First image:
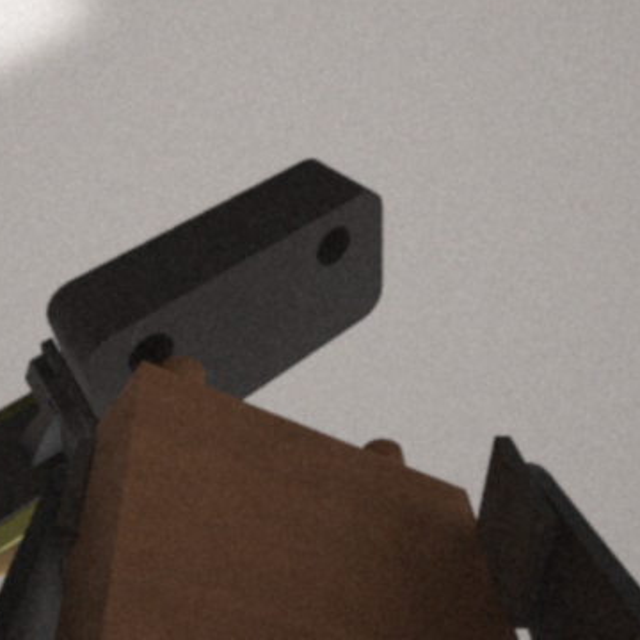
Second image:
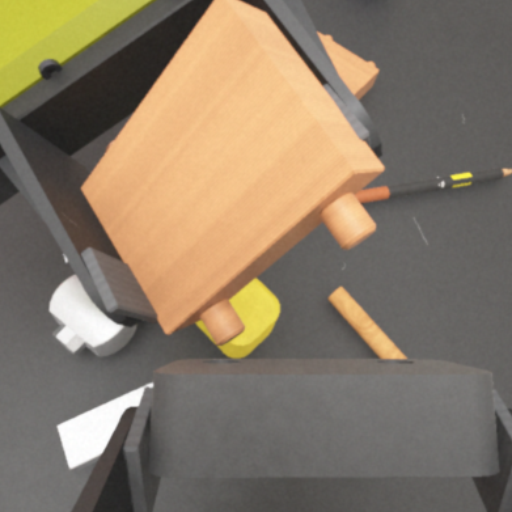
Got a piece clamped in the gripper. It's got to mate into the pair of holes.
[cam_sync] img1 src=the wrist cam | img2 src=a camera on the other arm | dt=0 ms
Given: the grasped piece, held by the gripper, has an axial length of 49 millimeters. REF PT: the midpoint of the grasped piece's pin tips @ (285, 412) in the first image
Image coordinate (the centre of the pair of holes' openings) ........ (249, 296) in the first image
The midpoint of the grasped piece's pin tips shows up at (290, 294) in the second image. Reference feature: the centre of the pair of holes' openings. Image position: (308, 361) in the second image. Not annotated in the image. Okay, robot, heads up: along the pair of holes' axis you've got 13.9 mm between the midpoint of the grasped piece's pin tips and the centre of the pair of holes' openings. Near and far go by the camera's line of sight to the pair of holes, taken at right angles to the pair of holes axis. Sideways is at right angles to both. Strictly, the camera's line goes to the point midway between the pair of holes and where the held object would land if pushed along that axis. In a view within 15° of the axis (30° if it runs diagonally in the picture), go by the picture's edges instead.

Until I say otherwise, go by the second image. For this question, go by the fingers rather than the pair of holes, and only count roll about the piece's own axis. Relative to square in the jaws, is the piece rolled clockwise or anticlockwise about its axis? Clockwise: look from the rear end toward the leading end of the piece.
Clockwise

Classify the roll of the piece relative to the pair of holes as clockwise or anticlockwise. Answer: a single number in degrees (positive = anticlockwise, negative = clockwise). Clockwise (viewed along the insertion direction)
-39

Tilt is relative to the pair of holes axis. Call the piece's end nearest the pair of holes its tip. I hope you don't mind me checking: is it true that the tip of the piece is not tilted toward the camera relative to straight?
No

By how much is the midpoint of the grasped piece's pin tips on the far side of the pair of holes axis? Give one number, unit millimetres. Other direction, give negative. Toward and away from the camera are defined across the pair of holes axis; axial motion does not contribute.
-12.8

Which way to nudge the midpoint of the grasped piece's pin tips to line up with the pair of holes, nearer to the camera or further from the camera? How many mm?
Further, 12.8 mm

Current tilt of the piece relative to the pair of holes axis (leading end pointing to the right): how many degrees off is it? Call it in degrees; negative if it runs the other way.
34

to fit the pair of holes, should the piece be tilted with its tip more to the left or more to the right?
left

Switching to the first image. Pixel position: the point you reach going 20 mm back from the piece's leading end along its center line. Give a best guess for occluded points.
(297, 531)

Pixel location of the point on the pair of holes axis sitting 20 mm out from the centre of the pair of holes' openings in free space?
(329, 369)

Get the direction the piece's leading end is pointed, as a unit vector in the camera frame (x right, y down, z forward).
[-0.01, -0.53, 0.85]

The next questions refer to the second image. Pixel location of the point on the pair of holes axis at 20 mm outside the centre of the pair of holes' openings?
(308, 269)

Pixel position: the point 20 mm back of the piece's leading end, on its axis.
(236, 212)

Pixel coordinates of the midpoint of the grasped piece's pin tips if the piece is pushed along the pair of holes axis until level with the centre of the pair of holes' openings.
(290, 367)

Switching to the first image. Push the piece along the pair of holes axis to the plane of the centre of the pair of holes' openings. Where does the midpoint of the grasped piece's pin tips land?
(236, 360)
